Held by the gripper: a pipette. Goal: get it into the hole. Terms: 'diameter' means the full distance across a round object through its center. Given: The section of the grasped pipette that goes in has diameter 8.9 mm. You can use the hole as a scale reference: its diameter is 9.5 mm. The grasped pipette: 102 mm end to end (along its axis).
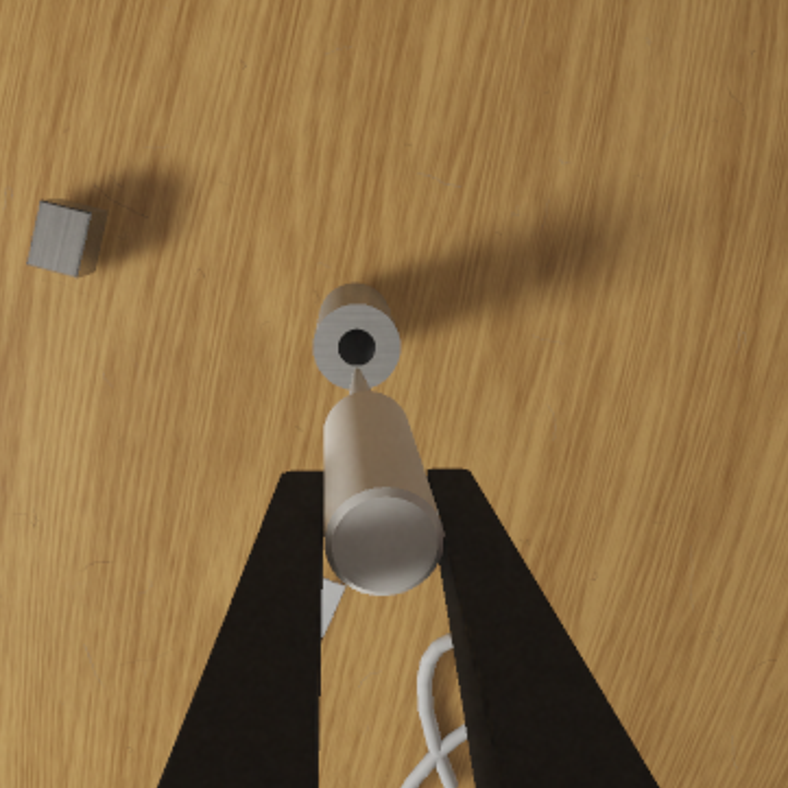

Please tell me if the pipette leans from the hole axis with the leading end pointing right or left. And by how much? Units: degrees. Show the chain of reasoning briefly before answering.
Leading end at (357, 371)
50 mm back along its center line: (366, 432)
If it were straight, that would be at (360, 424)
The difference has a component of 6.4 px right
At about 5.4 px/mm, that's 6.4 / 5.4 = 1.2 mm
Its rear end leans asin(1.2 / 50) = 1° that way, so its leading end points left
So: 1° left
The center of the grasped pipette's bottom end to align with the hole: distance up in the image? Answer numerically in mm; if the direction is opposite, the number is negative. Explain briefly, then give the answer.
Leading end at (357, 371), hole at (356, 347)
Gap along the axis ≈ 11.0 mm
Pushed straight in, it lands at (356, 362)
Its miss has a component of 15.3 px down in the image
Scale that way ≈ 3.93 px/mm
Offset = 15.3 / 3.93 = 3.9 mm
So: 3.9
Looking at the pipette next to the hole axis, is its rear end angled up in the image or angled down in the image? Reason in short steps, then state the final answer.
Leading end at (357, 371)
50 mm back along its center line: (366, 432)
If it were straight, that would be at (360, 424)
The difference has a component of 7.8 px down in the image
At about 5.2 px/mm, that's 7.8 / 5.2 = 1.5 mm
Its rear end leans asin(1.5 / 50) = 2° that way, so its leading end points up in the image
So: Down
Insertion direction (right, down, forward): [0.01, -0.09, 1.00]
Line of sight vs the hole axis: 10°
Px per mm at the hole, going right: 4.0
